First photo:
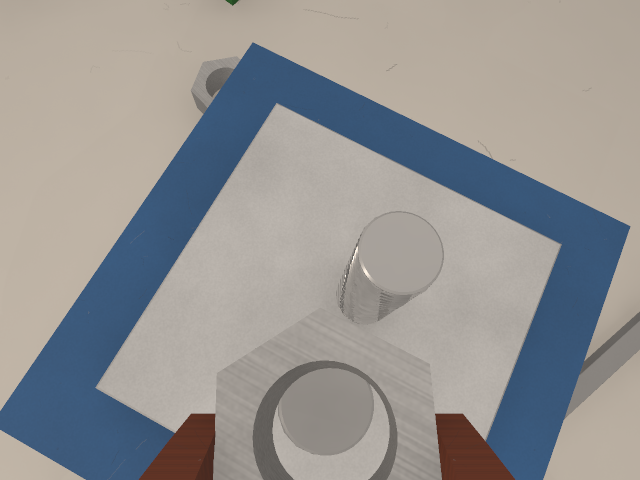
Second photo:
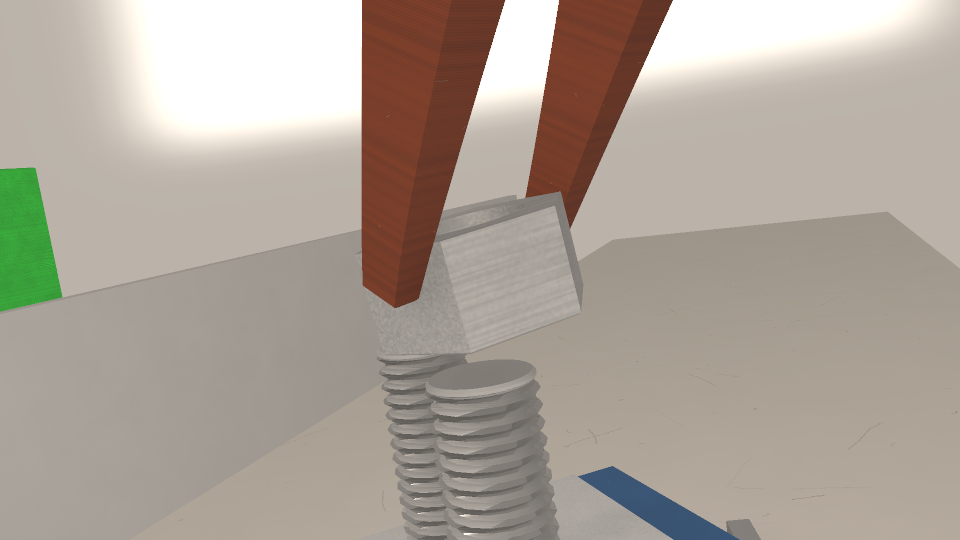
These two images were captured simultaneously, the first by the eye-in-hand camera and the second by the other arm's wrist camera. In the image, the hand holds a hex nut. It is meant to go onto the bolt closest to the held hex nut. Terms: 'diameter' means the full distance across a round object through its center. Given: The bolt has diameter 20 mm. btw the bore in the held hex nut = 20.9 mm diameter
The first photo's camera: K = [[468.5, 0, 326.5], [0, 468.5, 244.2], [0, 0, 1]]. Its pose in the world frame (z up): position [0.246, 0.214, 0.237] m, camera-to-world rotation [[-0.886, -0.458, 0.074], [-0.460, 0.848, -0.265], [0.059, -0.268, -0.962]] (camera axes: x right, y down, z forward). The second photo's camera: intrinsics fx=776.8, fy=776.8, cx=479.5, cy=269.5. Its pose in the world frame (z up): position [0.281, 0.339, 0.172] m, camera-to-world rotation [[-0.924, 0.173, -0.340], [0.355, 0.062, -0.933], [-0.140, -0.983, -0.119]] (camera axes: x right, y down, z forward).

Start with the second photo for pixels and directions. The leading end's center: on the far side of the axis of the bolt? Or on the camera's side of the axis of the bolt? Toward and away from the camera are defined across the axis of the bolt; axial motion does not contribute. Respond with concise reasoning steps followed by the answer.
Leading end at (488, 319), bolt at (480, 373)
Gap along the axis ≈ 9.6 mm
Pushed straight on, it lands at (496, 374)
Its miss has a component of 3.5 px towards the camera
Scale that way ≈ 1.49 px/mm
Offset = 3.5 / 1.49 = 2.3 mm
So: camera's side

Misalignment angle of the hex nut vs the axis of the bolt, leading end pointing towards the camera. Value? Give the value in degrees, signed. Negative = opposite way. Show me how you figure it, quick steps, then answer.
If it were straight, the hex nut would be seen about 79° from end-on
It's seen about 77° from end-on
Its rear end leans 79 - 77 = 2° towards the camera, so its leading end points away from the camera
So: -2

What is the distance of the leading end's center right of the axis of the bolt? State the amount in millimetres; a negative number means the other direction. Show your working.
Leading end at (488, 319), bolt at (480, 373)
Gap along the axis ≈ 9.6 mm
Pushed straight on, it lands at (496, 374)
Its miss has a component of 16.0 px right
Scale that way ≈ 5.88 px/mm
Offset = 16.0 / 5.88 = 2.7 mm
So: 2.7

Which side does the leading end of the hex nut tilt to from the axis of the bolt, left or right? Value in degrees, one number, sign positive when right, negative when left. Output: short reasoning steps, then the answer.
Leading end at (488, 319)
10 mm back along its center line: (473, 262)
If it were straight, that would be at (480, 260)
The difference has a component of 7.2 px left
At about 6.05 px/mm, that's 7.2 / 6.05 = 1.2 mm
Its rear end leans asin(1.2 / 10) = 7° that way, so its leading end points right
So: 7
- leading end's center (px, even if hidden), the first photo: (330, 428)
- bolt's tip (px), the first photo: (326, 404)
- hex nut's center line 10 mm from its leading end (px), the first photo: (327, 431)
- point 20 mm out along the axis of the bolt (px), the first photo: (334, 411)
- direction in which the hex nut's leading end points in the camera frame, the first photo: [0.06, 0.32, 0.95]
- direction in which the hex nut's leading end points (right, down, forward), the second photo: [0.26, 0.95, 0.17]
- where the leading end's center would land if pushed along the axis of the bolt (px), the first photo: (327, 423)

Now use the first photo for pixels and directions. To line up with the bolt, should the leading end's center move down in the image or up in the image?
up

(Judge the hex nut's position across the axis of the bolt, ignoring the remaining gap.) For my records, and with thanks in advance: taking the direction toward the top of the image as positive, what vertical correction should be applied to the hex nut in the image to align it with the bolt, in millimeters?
+3.6 mm

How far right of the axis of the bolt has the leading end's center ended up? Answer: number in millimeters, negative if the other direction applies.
0.1
